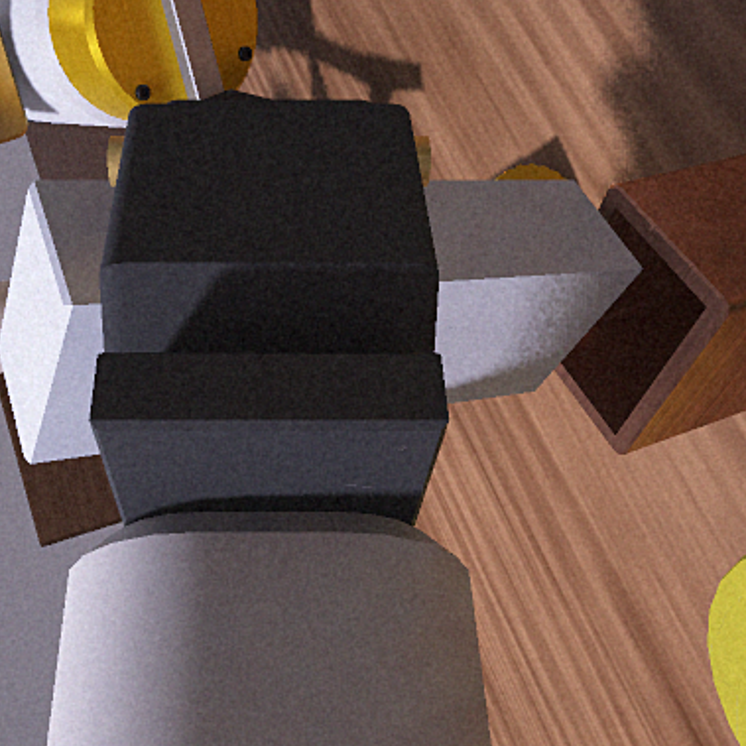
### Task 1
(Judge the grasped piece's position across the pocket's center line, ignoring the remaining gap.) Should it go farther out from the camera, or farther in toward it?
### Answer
Farther in toward the camera, 5.1 mm.
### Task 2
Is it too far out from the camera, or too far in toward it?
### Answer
Too far out from the camera, 5.1 mm.
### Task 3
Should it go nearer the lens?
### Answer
Yes
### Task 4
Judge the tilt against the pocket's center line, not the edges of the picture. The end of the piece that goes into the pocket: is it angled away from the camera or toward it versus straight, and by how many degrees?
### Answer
Away from the camera, 10°
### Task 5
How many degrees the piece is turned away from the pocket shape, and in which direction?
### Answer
3° clockwise
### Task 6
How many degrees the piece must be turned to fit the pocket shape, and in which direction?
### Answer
3° counterclockwise
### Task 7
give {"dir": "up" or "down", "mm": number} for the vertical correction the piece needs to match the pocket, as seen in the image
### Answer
{"dir": "down", "mm": 8.1}
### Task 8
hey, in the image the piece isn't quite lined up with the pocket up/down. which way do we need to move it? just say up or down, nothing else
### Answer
down
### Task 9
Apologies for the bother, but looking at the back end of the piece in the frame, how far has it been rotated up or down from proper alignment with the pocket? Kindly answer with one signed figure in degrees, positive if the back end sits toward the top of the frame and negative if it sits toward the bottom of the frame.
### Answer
+8°
